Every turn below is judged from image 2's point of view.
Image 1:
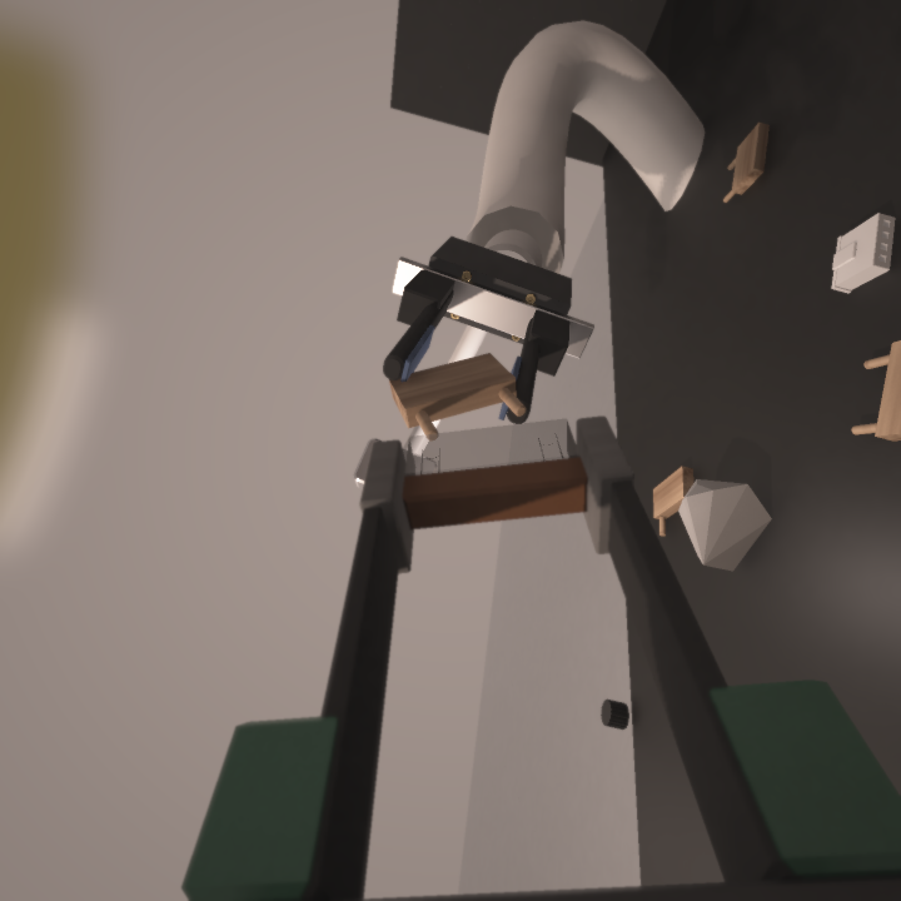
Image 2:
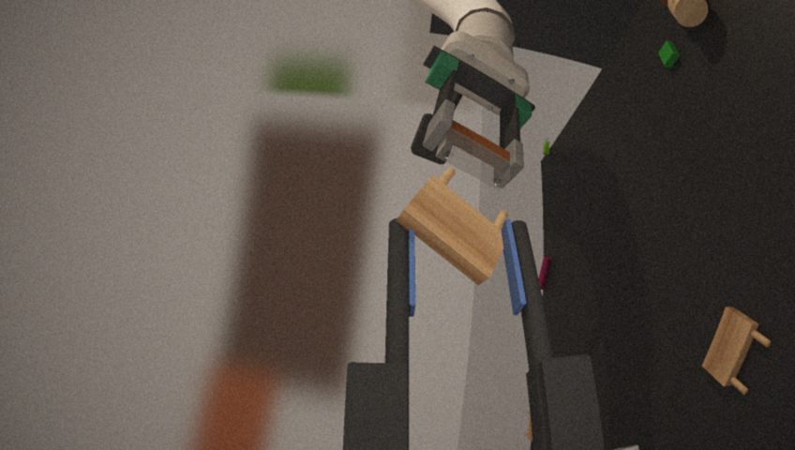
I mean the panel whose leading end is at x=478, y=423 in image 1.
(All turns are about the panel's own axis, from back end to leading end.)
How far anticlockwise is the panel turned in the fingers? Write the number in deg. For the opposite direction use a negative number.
-26

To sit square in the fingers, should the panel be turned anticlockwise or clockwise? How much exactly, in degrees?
anticlockwise, 26°

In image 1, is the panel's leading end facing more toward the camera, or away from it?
toward
